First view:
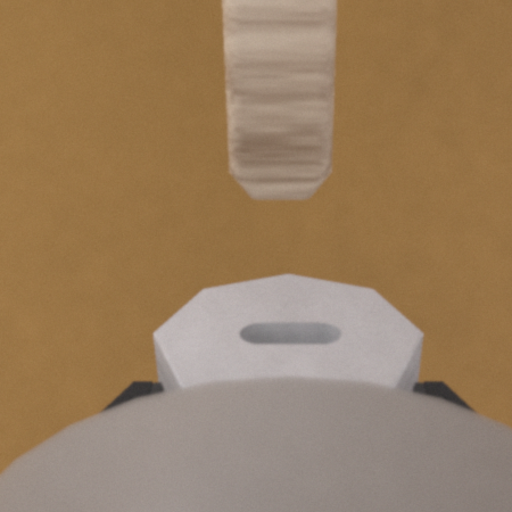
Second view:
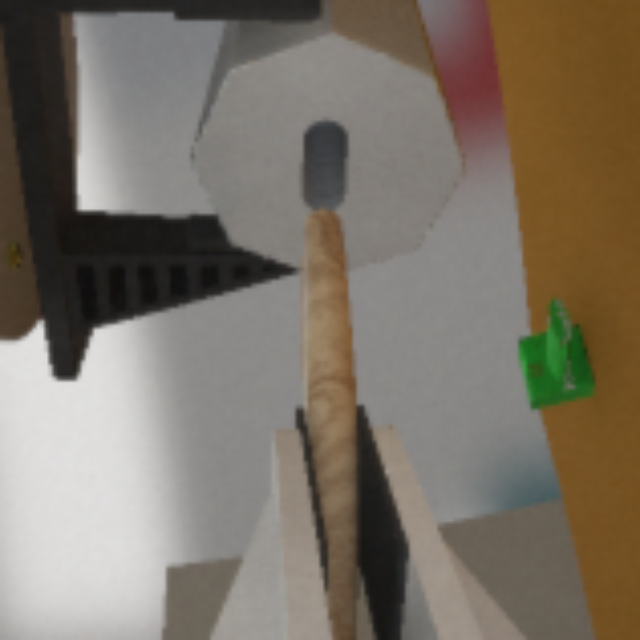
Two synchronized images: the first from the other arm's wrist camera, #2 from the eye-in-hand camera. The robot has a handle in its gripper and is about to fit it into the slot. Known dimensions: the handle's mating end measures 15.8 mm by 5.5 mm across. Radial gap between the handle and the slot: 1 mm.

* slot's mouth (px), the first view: (290, 333)
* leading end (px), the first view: (280, 196)
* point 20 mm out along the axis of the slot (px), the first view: (290, 225)
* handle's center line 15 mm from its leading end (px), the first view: (280, 96)
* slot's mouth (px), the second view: (324, 167)
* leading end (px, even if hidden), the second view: (321, 241)
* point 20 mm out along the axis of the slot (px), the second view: (324, 231)
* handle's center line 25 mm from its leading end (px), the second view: (326, 352)
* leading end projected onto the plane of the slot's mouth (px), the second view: (321, 159)
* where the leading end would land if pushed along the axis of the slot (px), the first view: (281, 335)
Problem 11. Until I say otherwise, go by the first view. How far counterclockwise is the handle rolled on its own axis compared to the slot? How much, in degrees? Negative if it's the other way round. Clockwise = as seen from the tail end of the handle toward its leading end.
0
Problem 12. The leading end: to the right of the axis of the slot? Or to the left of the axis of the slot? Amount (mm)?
1.6 mm left
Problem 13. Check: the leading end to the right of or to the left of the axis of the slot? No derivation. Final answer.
left
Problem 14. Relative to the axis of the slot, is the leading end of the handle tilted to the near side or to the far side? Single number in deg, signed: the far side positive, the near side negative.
-2
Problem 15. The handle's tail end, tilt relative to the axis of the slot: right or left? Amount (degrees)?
0 deg
